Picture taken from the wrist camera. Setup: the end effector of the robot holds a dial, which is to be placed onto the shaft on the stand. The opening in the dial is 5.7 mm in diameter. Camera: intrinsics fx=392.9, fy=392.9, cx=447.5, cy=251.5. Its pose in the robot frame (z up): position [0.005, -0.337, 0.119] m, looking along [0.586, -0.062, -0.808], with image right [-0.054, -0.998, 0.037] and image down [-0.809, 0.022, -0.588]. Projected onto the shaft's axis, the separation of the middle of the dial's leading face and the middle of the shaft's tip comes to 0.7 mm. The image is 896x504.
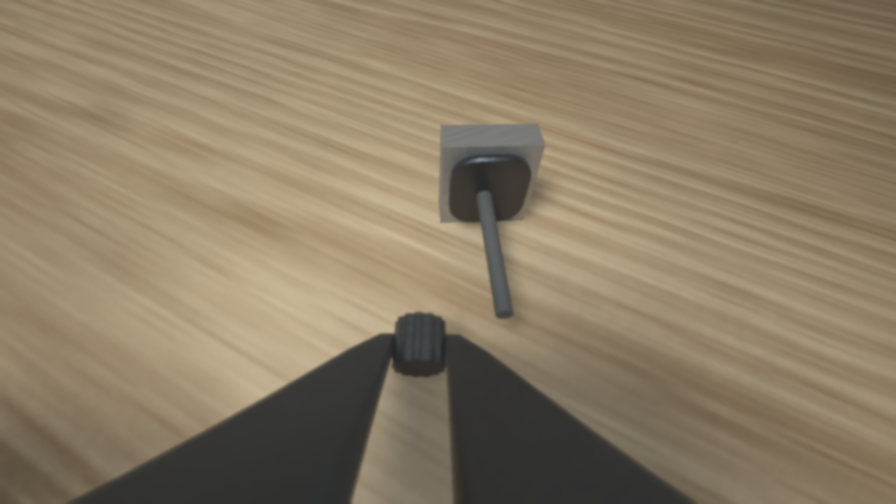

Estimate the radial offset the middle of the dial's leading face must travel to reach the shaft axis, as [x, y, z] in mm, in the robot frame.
[0.5, -24.0, 1.2]
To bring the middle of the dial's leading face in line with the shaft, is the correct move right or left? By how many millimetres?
Right, 24.0 mm
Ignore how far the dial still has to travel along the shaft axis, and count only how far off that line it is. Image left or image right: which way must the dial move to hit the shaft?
Image right
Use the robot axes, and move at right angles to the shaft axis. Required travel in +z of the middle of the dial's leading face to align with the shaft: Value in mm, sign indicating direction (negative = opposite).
1.2
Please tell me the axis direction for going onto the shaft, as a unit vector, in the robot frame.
[1.00, 0.02, 0.00]
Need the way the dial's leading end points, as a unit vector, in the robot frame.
[1.00, -0.05, 0.00]
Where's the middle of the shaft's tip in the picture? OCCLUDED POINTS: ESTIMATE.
(504, 314)
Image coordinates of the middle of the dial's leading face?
(420, 323)
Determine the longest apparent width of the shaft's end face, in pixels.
19 px
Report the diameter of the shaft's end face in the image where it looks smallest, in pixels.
8 px
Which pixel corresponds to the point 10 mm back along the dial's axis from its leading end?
(419, 357)
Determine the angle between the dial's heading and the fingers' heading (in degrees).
48°
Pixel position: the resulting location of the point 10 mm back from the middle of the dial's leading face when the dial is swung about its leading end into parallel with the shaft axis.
(422, 357)
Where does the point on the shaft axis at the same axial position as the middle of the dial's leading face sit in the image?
(504, 317)
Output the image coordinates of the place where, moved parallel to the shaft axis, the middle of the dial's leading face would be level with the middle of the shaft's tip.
(420, 321)
